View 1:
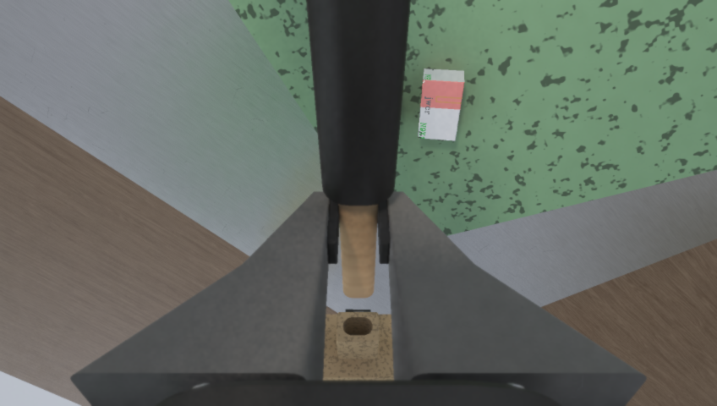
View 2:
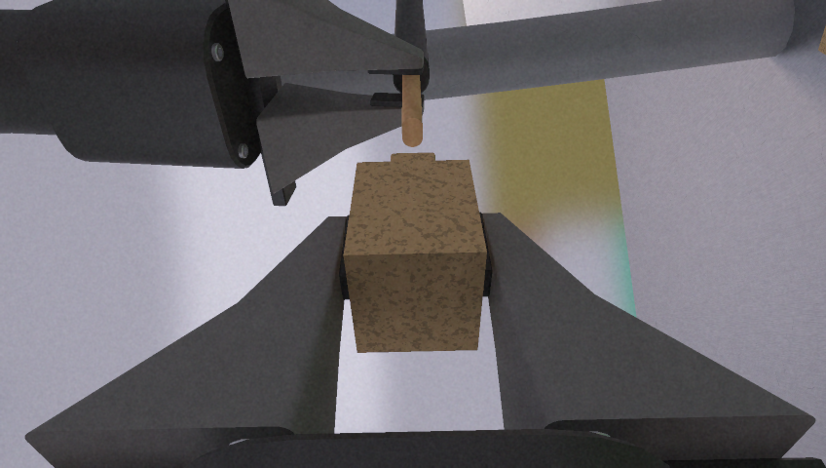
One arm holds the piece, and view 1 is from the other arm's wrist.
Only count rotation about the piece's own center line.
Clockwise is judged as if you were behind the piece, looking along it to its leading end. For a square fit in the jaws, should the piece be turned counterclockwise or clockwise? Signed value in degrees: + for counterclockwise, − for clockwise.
0
